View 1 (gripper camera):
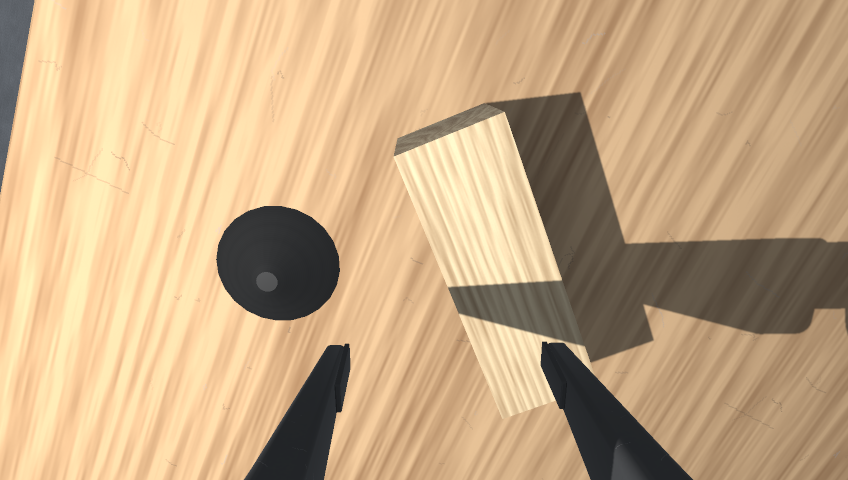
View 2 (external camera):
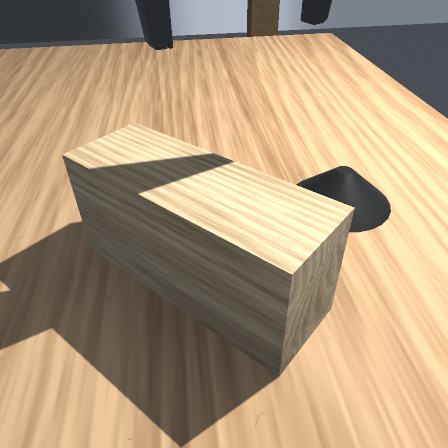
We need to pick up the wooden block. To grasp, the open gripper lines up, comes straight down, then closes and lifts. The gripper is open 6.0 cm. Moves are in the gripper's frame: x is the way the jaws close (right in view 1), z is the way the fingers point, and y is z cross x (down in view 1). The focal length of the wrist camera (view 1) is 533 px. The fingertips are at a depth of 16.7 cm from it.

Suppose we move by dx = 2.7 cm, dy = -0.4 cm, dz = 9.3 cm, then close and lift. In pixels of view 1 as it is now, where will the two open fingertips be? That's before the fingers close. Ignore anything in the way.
(428, 248) and (553, 247)

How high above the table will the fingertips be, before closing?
1.9 cm

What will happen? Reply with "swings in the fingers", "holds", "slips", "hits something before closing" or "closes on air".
holds

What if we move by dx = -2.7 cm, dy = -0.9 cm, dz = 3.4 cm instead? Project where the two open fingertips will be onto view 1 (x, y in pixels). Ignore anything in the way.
(284, 288) and (447, 287)

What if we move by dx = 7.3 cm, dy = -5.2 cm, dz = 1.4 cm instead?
(584, 181) and (774, 180)

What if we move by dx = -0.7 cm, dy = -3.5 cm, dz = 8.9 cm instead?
(352, 186) and (485, 185)

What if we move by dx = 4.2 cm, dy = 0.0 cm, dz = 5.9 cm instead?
(465, 283) and (607, 282)
